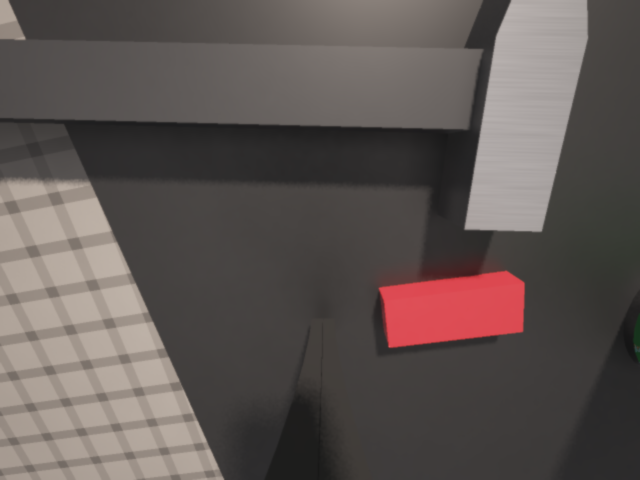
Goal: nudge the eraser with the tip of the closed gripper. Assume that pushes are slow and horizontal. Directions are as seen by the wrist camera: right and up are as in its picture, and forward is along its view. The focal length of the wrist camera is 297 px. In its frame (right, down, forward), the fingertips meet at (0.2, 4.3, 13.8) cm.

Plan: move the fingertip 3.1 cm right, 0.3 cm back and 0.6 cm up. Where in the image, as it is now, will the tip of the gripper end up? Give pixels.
(391, 319)

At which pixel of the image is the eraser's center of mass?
(448, 309)

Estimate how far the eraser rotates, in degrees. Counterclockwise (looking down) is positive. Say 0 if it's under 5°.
0

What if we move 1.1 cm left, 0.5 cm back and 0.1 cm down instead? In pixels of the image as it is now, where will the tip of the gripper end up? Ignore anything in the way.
(299, 337)

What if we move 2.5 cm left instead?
(269, 332)

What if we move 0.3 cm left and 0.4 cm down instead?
(318, 341)

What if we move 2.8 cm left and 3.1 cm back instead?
(248, 358)
